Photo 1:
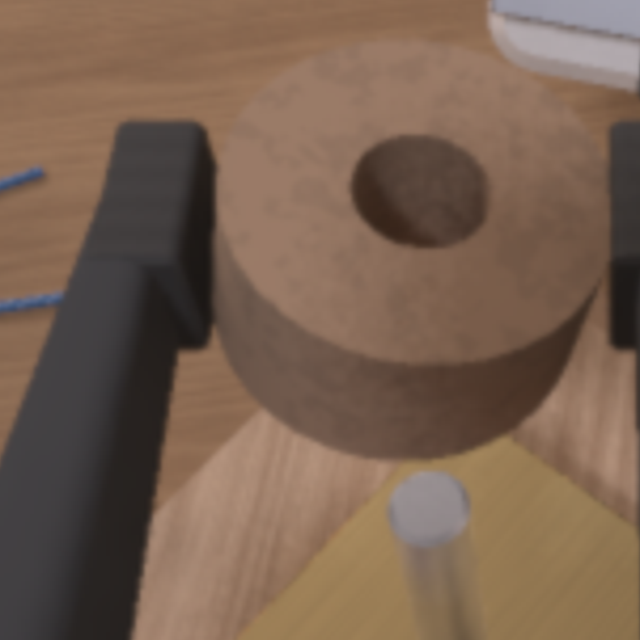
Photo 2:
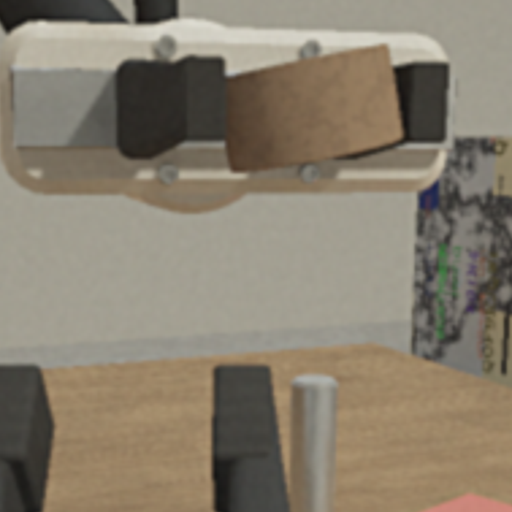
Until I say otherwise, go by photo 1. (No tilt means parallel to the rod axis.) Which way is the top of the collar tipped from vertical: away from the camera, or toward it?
toward
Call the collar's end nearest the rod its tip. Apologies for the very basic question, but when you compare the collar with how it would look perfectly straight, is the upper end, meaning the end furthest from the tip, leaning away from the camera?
No
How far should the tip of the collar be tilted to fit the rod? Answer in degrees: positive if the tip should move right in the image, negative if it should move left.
+12°
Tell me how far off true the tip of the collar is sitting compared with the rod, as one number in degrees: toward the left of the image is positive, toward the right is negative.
12°
